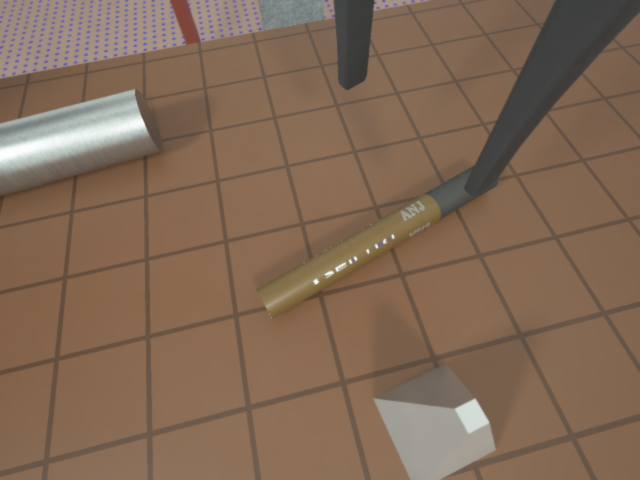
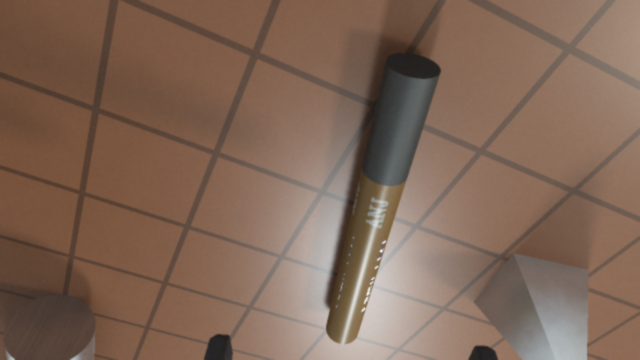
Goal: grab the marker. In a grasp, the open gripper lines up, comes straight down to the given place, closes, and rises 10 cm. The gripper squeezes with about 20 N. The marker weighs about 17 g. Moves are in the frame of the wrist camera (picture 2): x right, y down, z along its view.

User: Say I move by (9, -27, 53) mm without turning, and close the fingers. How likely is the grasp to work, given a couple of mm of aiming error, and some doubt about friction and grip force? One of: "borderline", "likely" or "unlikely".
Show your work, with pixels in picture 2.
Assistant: Open fingertips: (279, 228) and (448, 235)
Their height above the table: 8 mm
Way in: clear.
The fingers overlap it by 8 mm from their tips.
Width at the pads: 16 mm
Once gripped, the pads press on it about 5° from head-on.
Weight: about 17 g
Center of mass: (369, 229), 2 mm horizontally from the middle of where it's gripped
The pads can hold that.
Answer: likely
